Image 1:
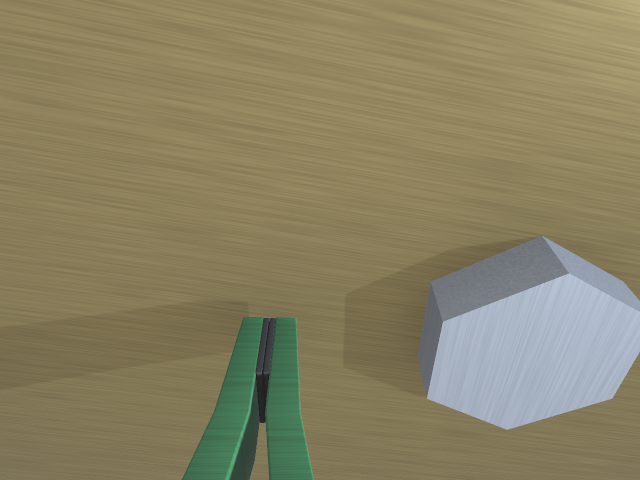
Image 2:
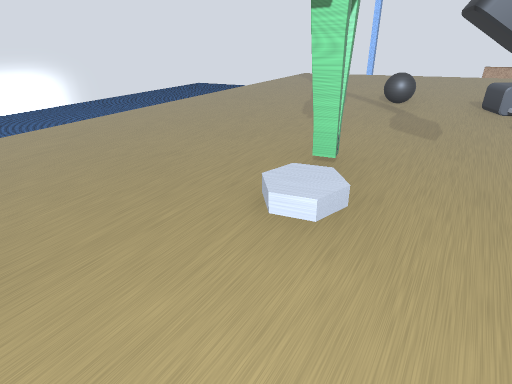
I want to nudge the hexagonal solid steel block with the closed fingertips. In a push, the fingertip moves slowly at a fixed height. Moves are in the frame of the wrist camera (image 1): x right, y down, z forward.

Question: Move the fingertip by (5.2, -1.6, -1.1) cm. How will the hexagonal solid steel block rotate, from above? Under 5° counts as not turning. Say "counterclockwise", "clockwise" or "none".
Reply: clockwise

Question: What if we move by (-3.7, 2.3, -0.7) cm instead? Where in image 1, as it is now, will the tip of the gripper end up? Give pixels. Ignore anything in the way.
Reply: (107, 450)

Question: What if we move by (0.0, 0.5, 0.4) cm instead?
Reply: (272, 360)
